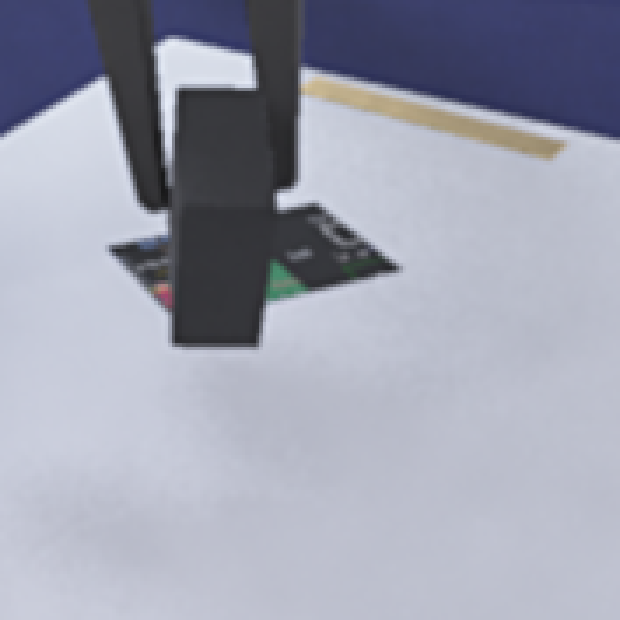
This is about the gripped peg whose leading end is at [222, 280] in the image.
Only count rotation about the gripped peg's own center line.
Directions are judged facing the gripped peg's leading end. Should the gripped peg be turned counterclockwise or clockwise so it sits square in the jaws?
Counterclockwise

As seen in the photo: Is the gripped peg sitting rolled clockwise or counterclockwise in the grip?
Clockwise

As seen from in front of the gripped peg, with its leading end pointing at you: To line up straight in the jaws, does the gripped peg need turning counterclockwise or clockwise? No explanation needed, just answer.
Counterclockwise

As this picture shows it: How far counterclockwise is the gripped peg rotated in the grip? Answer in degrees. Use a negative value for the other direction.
-16
